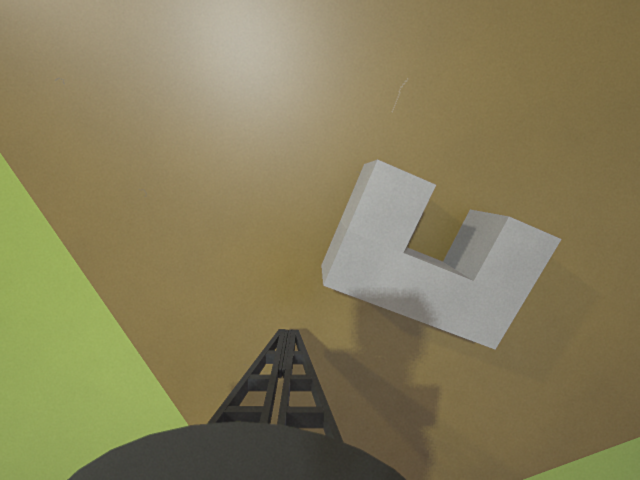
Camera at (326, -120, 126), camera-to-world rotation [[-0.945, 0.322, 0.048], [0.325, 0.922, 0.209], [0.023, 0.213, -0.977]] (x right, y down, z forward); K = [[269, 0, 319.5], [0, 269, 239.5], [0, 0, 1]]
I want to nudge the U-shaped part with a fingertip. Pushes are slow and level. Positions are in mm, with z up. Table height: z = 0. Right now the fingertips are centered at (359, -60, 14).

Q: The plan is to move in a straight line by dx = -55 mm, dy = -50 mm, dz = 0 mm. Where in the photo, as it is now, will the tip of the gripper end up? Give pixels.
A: (371, 190)

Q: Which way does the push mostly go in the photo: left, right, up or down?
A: up

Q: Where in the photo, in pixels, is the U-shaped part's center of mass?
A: (424, 260)

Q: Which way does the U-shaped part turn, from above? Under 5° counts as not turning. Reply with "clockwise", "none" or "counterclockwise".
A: clockwise

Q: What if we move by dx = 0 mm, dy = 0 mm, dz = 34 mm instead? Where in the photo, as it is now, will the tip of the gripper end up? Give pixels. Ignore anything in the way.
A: (279, 388)

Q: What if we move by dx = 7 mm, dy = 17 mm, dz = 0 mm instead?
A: (287, 367)
